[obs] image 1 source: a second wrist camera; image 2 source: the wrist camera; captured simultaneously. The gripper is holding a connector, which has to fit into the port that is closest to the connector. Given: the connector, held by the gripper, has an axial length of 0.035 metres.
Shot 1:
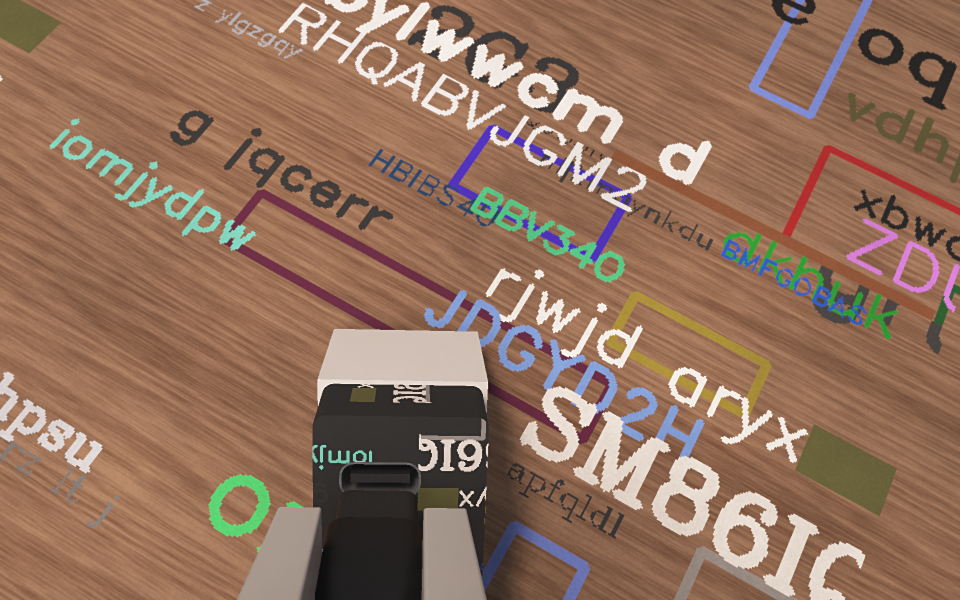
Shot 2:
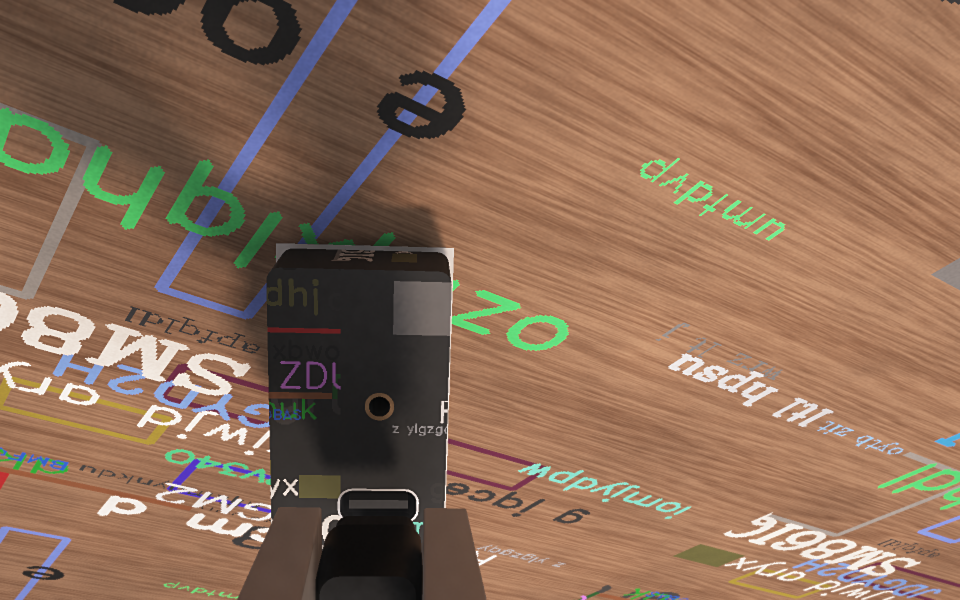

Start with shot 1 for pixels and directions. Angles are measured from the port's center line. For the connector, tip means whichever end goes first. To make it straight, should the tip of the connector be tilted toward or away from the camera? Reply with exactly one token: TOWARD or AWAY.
AWAY
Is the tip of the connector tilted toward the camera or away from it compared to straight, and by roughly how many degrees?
Toward the camera, 9°
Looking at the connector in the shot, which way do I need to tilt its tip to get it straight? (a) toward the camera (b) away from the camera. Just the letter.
b
